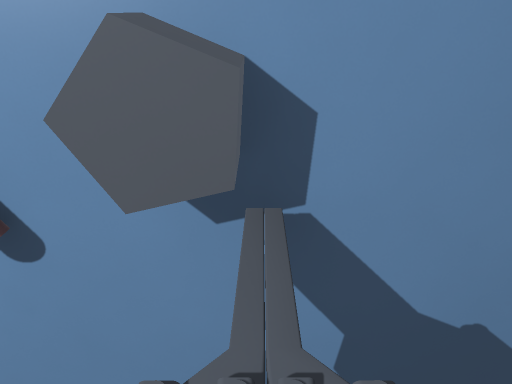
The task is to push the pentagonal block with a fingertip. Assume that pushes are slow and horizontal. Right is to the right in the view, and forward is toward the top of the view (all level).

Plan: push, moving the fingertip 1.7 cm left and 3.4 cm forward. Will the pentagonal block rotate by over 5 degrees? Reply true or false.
true

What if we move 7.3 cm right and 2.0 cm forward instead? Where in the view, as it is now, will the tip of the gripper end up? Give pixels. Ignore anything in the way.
[508, 179]

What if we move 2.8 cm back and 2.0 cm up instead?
[263, 347]
